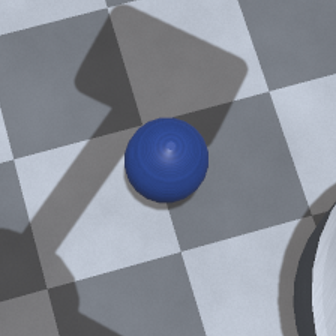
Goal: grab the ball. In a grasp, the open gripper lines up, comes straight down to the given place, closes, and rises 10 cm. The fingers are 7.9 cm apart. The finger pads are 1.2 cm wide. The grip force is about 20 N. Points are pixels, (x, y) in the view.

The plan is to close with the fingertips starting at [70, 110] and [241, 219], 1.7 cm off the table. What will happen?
It's held firmly, and lifts cleanly.
